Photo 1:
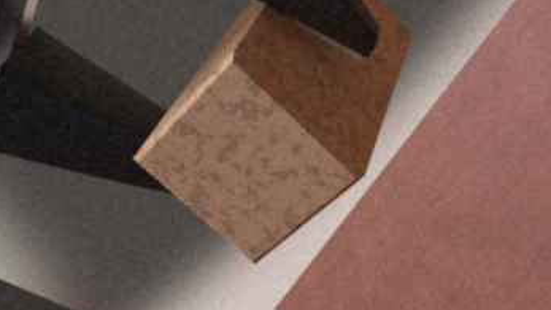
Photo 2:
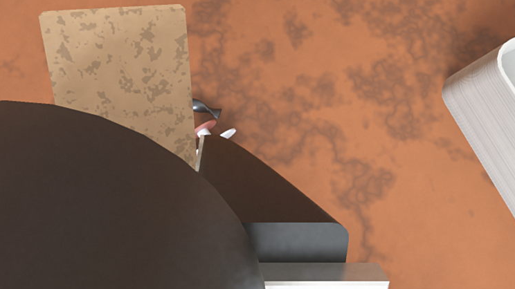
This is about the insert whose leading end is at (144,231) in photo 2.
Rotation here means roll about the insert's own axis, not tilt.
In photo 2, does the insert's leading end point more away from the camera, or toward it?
away
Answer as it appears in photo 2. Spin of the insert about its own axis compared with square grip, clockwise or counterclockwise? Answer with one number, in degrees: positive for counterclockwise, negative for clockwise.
14
